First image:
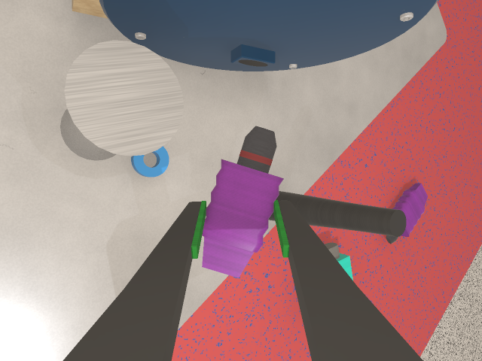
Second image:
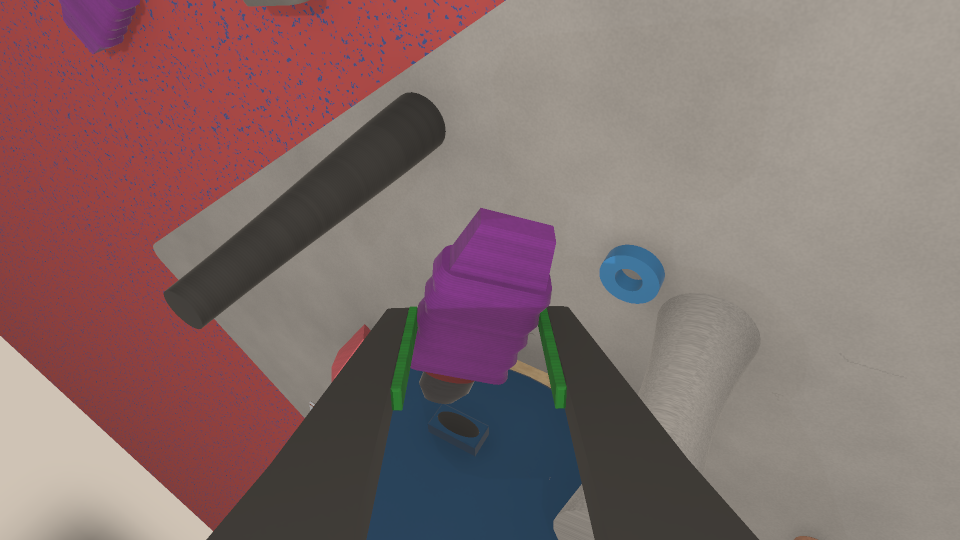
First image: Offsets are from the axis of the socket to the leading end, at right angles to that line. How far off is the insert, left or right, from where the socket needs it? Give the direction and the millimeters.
5 mm right
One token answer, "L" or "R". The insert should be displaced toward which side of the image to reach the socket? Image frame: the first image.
L
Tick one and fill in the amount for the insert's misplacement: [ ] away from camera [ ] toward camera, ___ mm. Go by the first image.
Toward camera, 10 mm
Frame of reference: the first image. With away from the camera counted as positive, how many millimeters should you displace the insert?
10 mm
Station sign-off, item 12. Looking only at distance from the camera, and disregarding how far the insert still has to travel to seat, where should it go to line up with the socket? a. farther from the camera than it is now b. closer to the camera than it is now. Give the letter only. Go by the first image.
a
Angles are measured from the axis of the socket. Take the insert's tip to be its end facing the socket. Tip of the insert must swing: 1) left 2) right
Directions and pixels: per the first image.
1
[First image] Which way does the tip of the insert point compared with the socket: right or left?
Right
